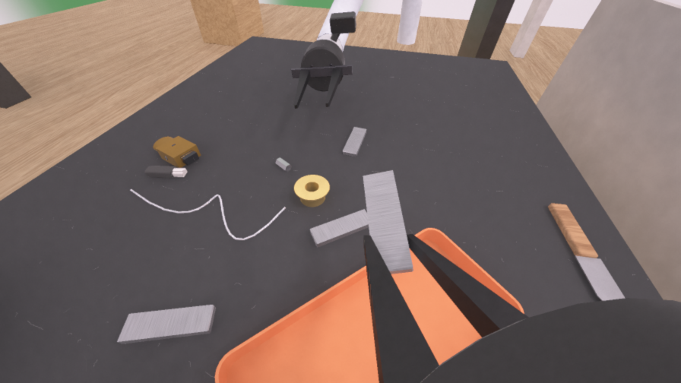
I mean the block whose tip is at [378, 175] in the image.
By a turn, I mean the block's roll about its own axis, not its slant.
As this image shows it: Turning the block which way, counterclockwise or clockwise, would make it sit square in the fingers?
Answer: clockwise
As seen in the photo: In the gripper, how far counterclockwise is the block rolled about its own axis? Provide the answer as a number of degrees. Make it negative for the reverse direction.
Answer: 16
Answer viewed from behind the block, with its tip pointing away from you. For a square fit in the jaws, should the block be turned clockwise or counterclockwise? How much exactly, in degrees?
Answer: clockwise, 16°
